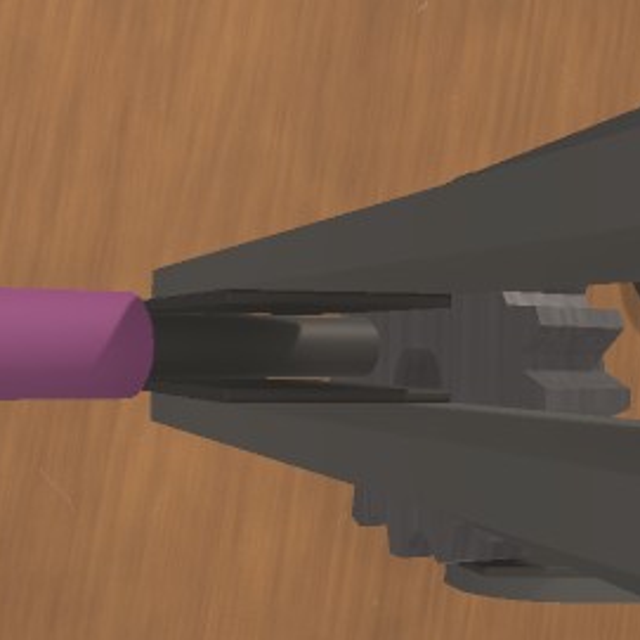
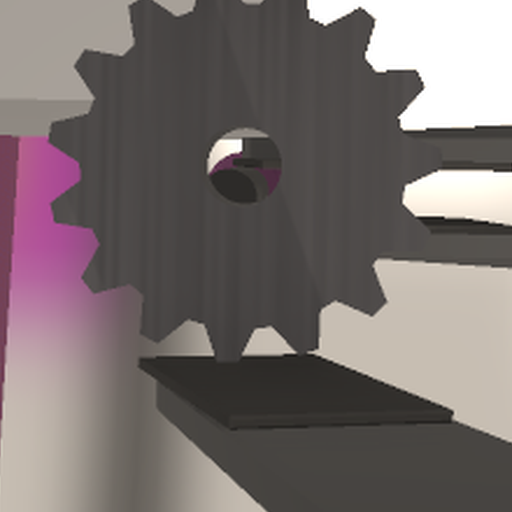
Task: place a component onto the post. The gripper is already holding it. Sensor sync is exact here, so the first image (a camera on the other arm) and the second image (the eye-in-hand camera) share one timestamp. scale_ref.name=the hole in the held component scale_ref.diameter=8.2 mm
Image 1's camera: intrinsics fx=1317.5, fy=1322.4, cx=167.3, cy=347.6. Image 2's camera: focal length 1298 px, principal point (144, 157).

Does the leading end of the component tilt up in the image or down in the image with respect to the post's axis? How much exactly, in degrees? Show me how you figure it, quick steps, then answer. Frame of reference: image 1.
Leading end at (416, 382)
10 mm back along its center line: (486, 383)
If it were straight, that would be at (485, 381)
The difference has a component of 1.2 px down in the image
At about 8.78 px/mm, that's 1.2 / 8.78 = 0.1 mm
Its tail end leans asin(0.1 / 10) = 1° that way, so its leading end points up in the image
Final answer: Up, 1°

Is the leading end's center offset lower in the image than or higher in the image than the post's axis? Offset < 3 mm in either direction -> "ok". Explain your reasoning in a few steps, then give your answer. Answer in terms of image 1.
Leading end at (416, 382), post at (360, 347)
Gap along the axis ≈ 6.0 mm
Pushed straight on, it lands at (373, 382)
Its miss has a component of 34.7 px down in the image
Scale that way ≈ 9.19 px/mm
Offset = 34.7 / 9.19 = 3.8 mm
Final answer: Lower

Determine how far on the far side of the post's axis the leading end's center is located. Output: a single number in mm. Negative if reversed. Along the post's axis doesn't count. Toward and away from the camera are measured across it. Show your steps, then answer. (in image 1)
Leading end at (416, 382), post at (360, 347)
Gap along the axis ≈ 6.0 mm
Pushed straight on, it lands at (373, 382)
Its miss has a component of 12.8 px toward the camera
Scale that way ≈ 5.67 px/mm
Offset = 12.8 / 5.67 = 2.3 mm
Final answer: -2.3

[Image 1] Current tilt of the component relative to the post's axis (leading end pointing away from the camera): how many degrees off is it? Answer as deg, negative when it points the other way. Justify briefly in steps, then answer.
Leading end at (416, 382)
10 mm back along its center line: (486, 383)
If it were straight, that would be at (485, 381)
The difference has a component of 1.2 px toward the camera
At about 6.11 px/mm, that's 1.2 / 6.11 = 0.2 mm
Its tail end leans asin(0.2 / 10) = 1° that way, so its leading end points away from the camera
Final answer: +1
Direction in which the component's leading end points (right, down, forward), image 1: [-0.88, -0.02, -0.47]
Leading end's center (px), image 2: (245, 166)
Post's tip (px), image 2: (228, 198)
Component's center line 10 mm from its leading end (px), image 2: (241, 165)
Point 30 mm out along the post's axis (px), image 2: (202, 209)
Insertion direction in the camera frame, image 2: [0.14, 0.00, 0.99]
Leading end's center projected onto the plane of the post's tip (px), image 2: (248, 165)
